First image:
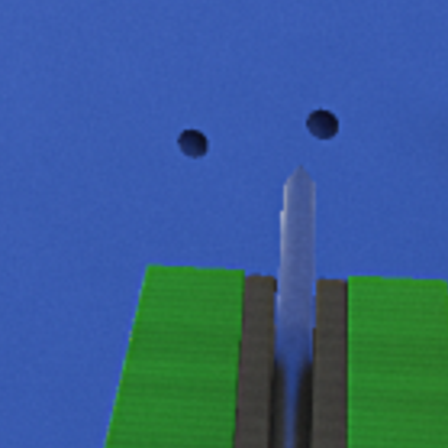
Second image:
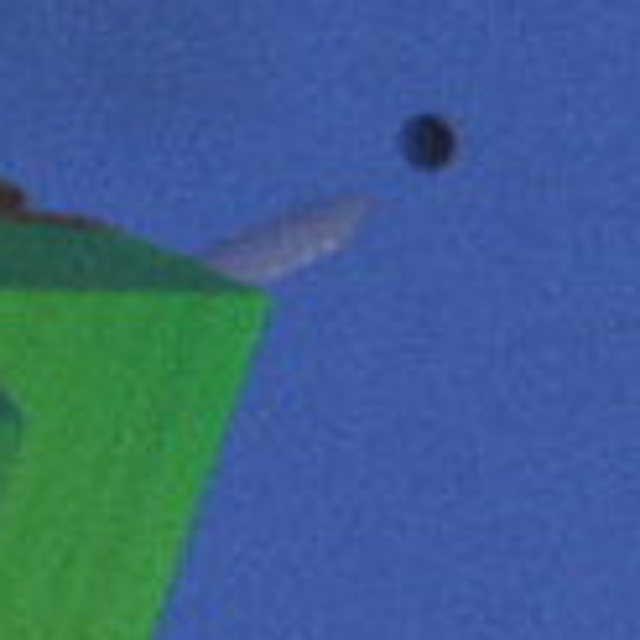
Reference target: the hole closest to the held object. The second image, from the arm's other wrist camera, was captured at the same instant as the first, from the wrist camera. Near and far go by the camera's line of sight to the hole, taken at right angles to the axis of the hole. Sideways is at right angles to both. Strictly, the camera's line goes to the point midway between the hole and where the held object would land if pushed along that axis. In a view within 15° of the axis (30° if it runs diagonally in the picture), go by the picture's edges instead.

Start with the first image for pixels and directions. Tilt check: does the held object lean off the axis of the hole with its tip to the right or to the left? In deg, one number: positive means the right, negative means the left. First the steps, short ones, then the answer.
Tip at (300, 166)
30 mm back along its center line: (292, 378)
If it were straight, that would be at (183, 370)
The difference has a component of 98.1 px to the right
At about 15.46 px/mm, that's 98.1 / 15.46 = 6.3 mm
Its back end leans asin(6.3 / 30) = 12° that way, so its tip points to the left
Answer: -12
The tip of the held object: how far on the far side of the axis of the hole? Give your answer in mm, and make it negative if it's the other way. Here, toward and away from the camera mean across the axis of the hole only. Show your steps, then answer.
The first image: tip at (300, 166), hole at (322, 124)
The second image: tip at (366, 202), hole at (426, 142)
Let g be the gap along the axis, d the offset away from the first image's camera, and s the offset to the right in the first image
s ≈ 0.1 mm
In the first image it looks 3.9 mm out along the axis: 0.49 g + 0.87 d = 3.9
In the second image it looks 3.9 mm out along the axis: 0.38 g - 0.92 d + 0.09 s = 3.9
Solving: g = 8.9 mm, d = -0.5 mm
Answer: -0.5
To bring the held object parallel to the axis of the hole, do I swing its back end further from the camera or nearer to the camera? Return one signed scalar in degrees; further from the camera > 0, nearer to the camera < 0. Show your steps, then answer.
Tip at (300, 166)
30 mm back along its center line: (292, 378)
If it were straight, that would be at (183, 370)
The difference has a component of 41.3 px nearer to the camera
At about 12.21 px/mm, that's 41.3 / 12.21 = 3.4 mm
Its back end leans asin(3.4 / 30) = 7° that way, so its tip points further from the camera
Answer: 7
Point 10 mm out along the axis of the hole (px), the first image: (293, 176)
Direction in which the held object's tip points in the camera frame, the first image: [0.09, -0.36, 0.93]
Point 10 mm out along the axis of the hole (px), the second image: (367, 202)
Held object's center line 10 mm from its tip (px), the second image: (249, 256)
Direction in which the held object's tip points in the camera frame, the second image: [0.54, -0.29, 0.79]
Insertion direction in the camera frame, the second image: [0.33, -0.36, 0.87]
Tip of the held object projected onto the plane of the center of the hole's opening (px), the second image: (418, 148)
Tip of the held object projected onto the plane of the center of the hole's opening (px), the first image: (326, 121)
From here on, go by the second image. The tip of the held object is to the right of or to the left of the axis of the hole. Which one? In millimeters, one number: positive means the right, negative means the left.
-0.4
